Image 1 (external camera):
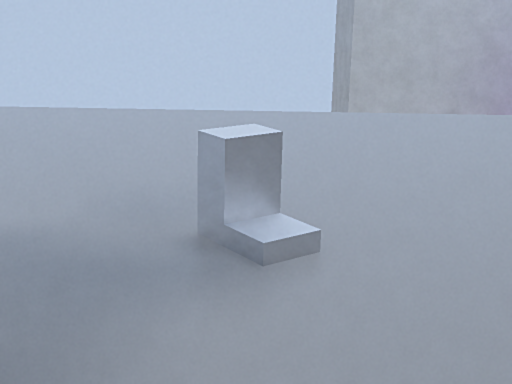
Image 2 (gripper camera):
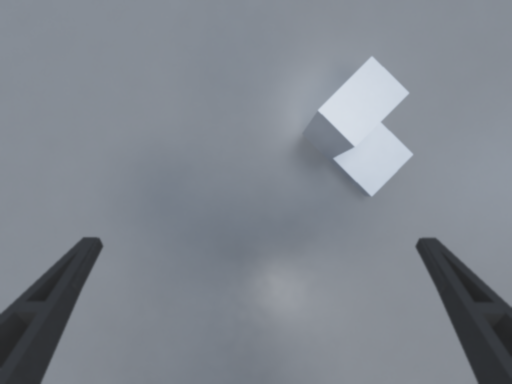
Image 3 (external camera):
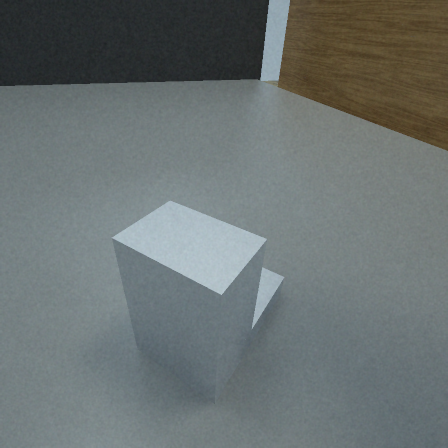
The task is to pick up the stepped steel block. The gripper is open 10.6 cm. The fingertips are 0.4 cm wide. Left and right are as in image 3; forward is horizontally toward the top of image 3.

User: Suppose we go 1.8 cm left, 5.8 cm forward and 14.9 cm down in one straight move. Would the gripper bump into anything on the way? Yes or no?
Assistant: No
